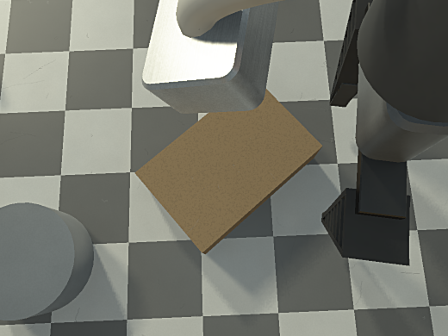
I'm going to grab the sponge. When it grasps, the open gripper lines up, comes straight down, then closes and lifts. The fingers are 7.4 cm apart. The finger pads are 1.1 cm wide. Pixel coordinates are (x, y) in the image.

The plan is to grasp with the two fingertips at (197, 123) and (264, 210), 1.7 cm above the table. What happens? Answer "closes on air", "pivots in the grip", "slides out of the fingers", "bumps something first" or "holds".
holds
